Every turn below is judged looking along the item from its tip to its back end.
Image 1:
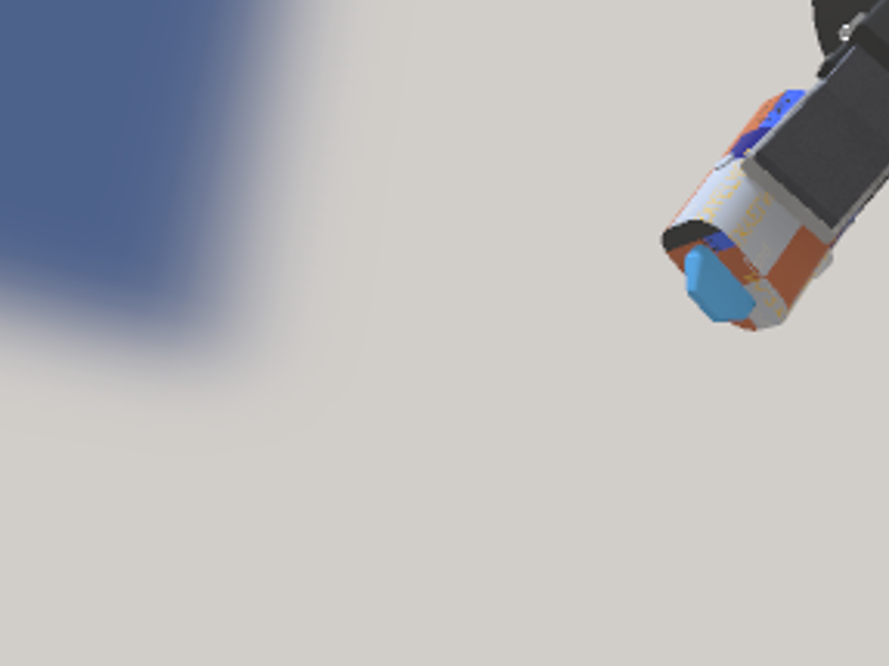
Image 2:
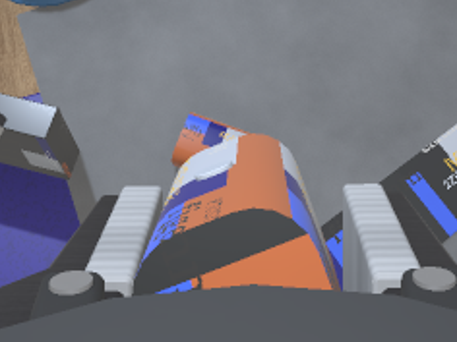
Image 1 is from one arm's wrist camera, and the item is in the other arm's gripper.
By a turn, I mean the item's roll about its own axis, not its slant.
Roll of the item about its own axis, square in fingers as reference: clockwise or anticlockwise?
clockwise
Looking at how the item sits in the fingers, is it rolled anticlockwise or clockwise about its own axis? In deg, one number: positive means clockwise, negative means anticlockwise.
20.1
